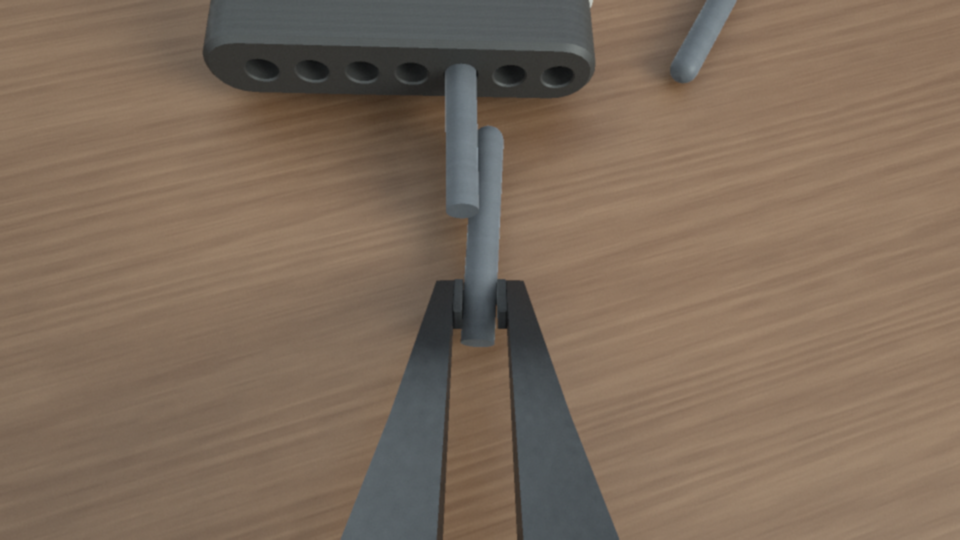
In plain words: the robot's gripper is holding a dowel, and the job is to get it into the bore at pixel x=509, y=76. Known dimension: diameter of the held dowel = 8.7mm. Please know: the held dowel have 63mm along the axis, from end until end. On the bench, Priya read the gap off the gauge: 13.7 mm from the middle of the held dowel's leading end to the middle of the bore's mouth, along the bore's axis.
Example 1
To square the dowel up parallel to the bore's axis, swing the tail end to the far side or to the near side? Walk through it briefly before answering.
Tip at [488, 128]
50 mm back along its center line: [480, 296]
If it were straight, that would be at [493, 294]
The difference has a component of 1.9 px to the far side
At about 1.27 px/mm, that's 1.9 / 1.27 = 1.5 mm
Its tail end leans asin(1.5 / 50) = 2° that way, so its tip points to the near side
Answer: near side

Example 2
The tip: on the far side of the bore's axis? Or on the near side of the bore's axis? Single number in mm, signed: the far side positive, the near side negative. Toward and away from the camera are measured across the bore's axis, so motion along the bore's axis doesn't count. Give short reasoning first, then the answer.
Tip at [488, 128], bore at [509, 76]
Gap along the axis ≈ 13.7 mm
Pushed straight in, it lands at [487, 87]
Its miss has a component of 10.7 px to the far side
Scale that way ≈ 2.15 px/mm
Offset = 10.7 / 2.15 = 5.0 mm
Answer: 5.0

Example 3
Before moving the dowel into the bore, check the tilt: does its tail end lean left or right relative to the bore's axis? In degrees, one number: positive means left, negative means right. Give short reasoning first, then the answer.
Tip at [488, 128]
50 mm back along its center line: [480, 296]
If it were straight, that would be at [493, 294]
The difference has a component of 13.8 px left
At about 3.86 px/mm, that's 13.8 / 3.86 = 3.6 mm
Its tail end leans asin(3.6 / 50) = 4° that way, so its tip points right
Answer: 4
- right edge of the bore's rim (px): [525, 75]
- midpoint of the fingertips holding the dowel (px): [479, 288]
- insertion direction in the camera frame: [-0.02, -0.93, 0.36]
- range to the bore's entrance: 20.2 cm
